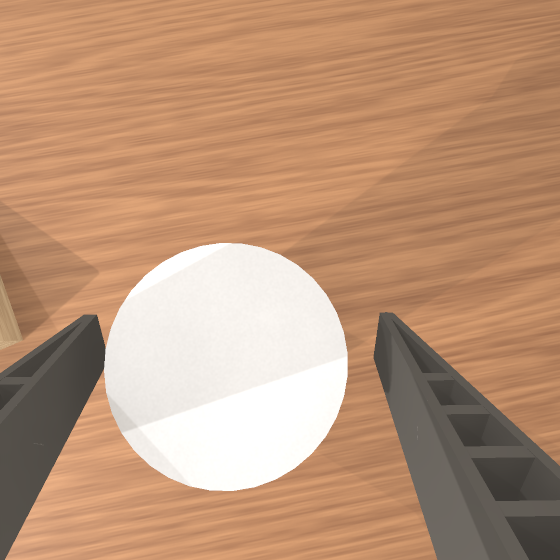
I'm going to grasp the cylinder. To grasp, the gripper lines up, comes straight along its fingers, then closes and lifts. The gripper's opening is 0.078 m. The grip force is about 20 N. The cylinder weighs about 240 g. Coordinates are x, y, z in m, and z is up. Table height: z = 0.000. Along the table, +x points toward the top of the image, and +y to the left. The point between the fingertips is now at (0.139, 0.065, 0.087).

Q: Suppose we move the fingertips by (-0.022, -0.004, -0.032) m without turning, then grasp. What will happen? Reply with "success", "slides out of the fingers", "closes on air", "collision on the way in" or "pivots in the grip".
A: success
